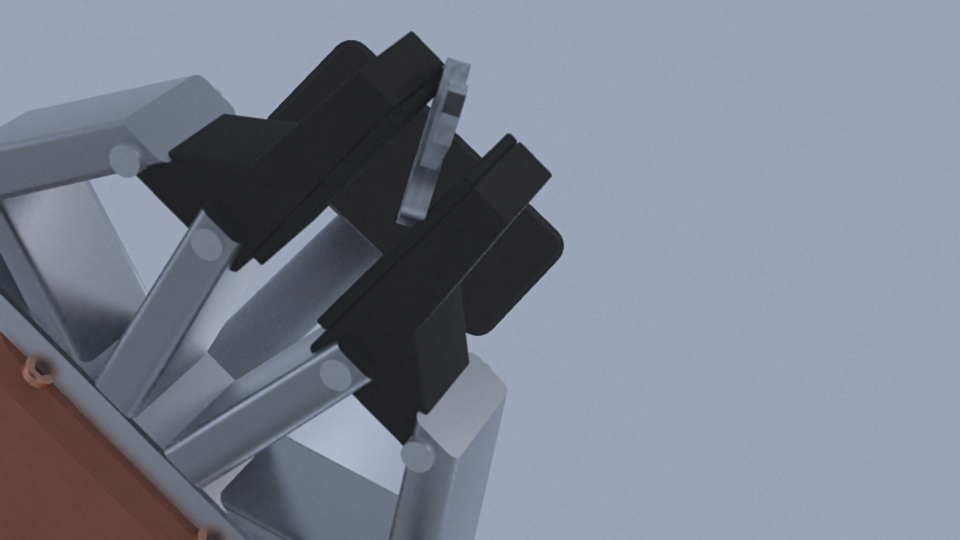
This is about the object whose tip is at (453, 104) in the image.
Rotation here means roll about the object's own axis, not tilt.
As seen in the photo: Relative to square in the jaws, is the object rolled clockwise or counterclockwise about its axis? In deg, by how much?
counterclockwise, 29°
